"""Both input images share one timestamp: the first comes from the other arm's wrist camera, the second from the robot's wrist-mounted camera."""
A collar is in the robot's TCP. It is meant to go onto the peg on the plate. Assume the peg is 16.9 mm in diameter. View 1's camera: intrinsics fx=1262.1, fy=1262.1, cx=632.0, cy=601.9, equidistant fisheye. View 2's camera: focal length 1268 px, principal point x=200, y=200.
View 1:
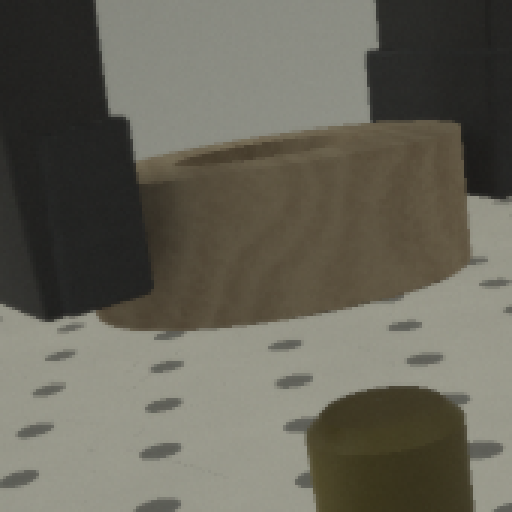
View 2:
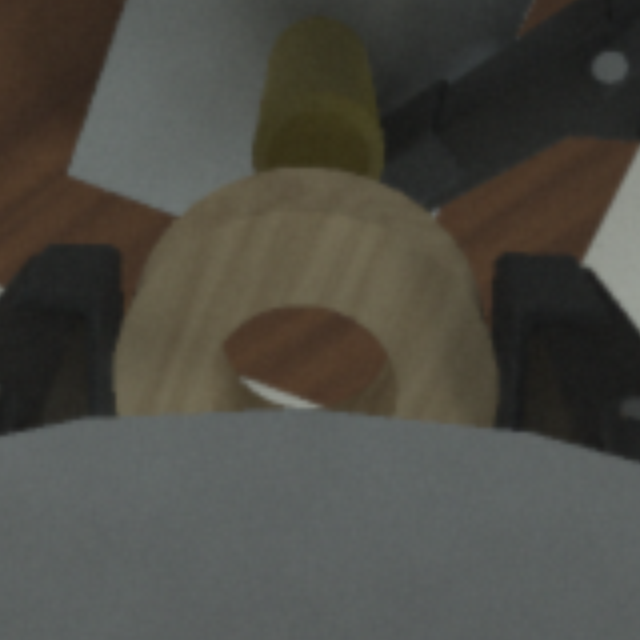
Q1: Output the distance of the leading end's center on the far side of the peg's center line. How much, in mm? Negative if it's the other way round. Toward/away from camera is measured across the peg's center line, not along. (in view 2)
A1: +18.8
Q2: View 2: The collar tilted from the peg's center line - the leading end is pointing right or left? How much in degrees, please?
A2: right, 1°
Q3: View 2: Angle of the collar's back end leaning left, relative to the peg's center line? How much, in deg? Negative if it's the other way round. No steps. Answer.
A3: +1
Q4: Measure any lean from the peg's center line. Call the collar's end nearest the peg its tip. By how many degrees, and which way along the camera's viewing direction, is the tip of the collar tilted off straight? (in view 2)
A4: 2° toward the camera
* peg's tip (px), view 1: x=382, y=406
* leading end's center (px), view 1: x=283, y=280
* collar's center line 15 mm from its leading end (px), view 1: x=267, y=149
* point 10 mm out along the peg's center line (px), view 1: x=371, y=313
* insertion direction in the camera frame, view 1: [0.04, 0.87, 0.49]
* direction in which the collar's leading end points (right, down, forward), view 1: [0.05, 0.89, 0.45]
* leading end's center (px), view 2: x=306, y=332
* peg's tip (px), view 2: x=317, y=160
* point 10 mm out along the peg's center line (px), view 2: x=317, y=183
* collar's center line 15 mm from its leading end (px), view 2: x=302, y=390
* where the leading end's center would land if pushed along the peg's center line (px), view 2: x=307, y=298
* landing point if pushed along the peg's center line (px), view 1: x=296, y=371
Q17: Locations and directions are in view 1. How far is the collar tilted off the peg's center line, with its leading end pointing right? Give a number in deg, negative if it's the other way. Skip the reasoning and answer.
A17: 0
